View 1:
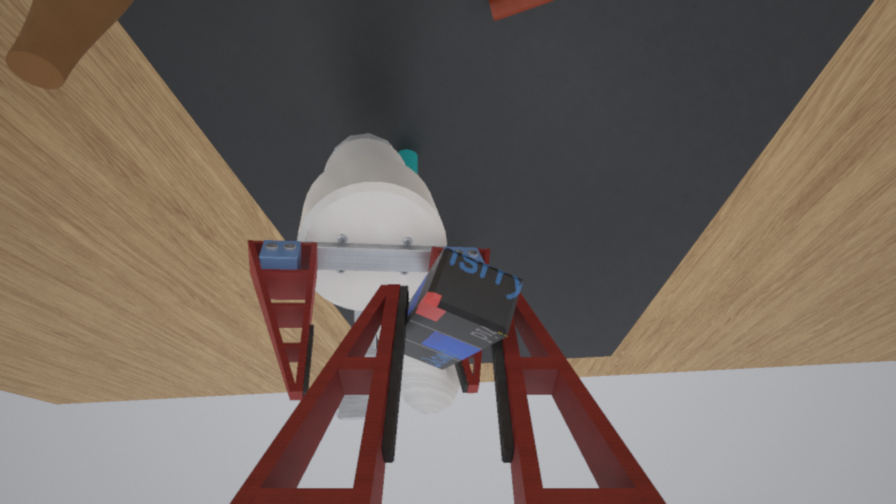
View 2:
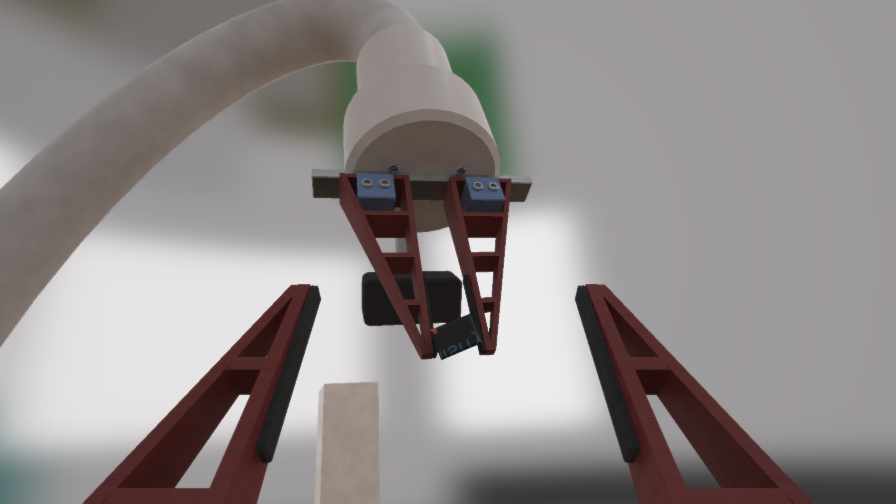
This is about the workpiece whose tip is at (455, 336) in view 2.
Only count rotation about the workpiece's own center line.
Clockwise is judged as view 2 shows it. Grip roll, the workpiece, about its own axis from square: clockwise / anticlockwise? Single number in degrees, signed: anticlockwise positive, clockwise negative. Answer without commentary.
19

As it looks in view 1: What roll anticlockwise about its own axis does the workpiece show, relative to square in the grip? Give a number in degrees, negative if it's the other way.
-19
